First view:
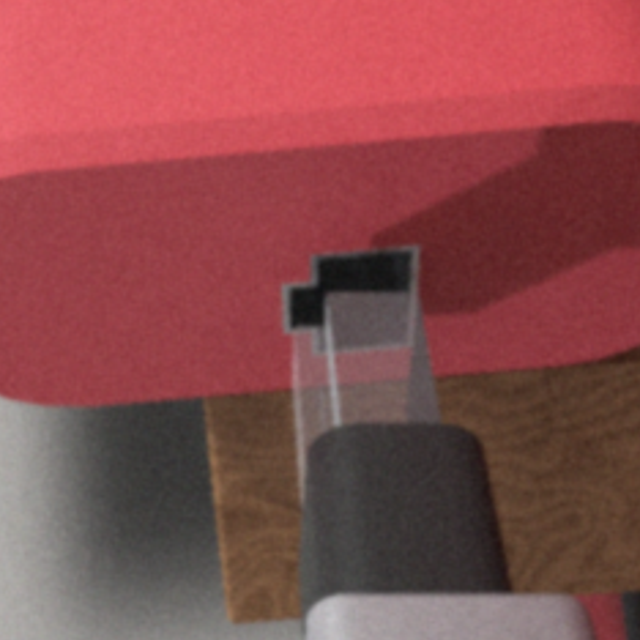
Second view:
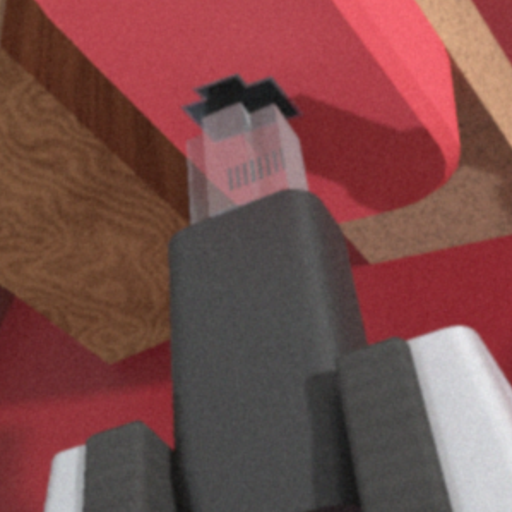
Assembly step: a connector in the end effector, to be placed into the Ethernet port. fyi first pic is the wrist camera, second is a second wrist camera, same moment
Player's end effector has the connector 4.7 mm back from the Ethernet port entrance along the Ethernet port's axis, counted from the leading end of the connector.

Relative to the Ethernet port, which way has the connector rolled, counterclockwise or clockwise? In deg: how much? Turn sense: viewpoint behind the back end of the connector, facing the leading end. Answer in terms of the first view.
4° clockwise
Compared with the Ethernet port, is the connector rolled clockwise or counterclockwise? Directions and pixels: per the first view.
clockwise
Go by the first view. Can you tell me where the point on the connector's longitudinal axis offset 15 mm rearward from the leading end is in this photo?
(387, 507)
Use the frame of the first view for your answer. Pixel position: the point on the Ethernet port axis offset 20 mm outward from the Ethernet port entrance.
(402, 540)
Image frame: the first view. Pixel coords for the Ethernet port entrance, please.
(363, 302)
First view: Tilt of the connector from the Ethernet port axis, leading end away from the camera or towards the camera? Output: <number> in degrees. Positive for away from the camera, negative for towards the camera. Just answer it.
12
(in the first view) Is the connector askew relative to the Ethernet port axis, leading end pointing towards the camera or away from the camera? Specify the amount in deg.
12° away
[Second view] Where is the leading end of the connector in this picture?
(242, 138)
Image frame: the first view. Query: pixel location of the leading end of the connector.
(367, 349)
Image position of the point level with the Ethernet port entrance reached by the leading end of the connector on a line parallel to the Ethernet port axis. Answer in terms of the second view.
(244, 107)
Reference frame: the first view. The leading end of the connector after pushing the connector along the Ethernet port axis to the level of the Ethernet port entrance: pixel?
(359, 297)
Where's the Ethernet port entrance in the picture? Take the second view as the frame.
(241, 110)
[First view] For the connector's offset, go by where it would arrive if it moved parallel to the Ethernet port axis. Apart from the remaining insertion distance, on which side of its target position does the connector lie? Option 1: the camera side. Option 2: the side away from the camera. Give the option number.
1
